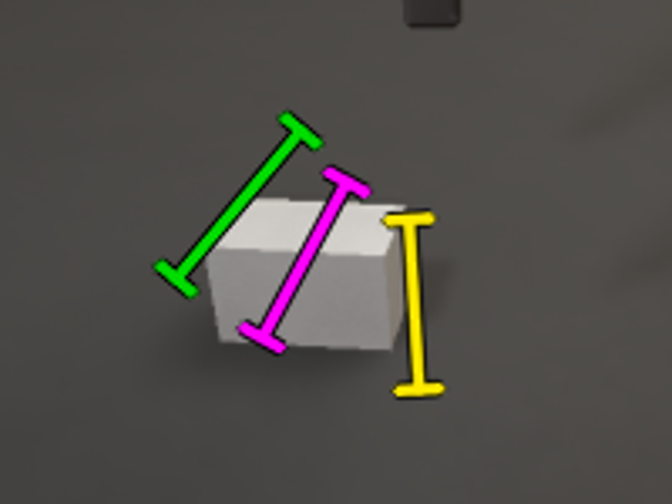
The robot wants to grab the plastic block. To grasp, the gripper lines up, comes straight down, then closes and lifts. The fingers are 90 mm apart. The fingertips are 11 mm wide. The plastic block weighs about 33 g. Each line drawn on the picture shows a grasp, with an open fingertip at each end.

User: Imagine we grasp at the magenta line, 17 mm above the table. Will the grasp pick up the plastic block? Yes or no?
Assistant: Yes
